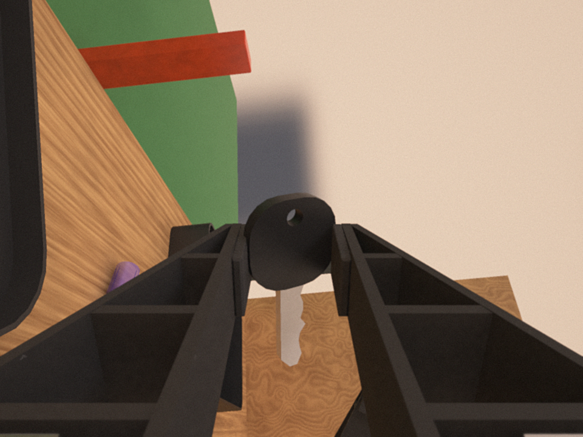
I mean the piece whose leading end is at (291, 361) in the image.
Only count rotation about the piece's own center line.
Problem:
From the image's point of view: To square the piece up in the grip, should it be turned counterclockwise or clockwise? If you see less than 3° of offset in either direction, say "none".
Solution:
clockwise

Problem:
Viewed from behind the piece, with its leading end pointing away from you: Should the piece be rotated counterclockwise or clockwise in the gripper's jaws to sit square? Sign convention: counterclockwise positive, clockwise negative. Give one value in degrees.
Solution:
-28

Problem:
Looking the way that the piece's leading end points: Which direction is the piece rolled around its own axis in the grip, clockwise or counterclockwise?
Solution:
counterclockwise

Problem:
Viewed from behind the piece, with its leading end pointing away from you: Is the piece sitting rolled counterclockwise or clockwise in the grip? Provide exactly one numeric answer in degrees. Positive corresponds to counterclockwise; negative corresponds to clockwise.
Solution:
28
